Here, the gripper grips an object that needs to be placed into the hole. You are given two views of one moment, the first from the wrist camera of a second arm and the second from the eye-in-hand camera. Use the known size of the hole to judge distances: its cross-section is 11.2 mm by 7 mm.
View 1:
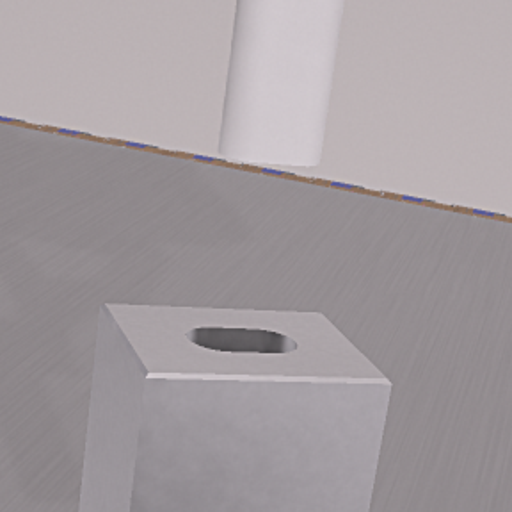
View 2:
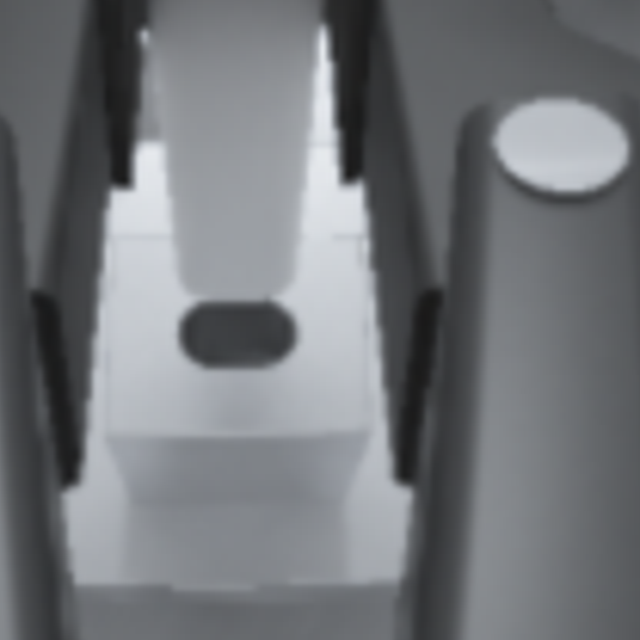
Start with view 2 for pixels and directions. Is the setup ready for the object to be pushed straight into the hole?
Yes. It's lined up and straight, so slide it straight in.
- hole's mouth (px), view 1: [242, 340]
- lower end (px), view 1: [268, 157]
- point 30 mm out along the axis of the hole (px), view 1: [286, 29]
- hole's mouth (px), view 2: [237, 333]
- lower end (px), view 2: [236, 268]
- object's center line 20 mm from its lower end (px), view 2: [236, 174]
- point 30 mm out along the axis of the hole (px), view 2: [236, 219]
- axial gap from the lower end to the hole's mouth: 18.3 mm
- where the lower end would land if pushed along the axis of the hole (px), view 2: [237, 331]
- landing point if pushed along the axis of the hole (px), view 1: [242, 340]
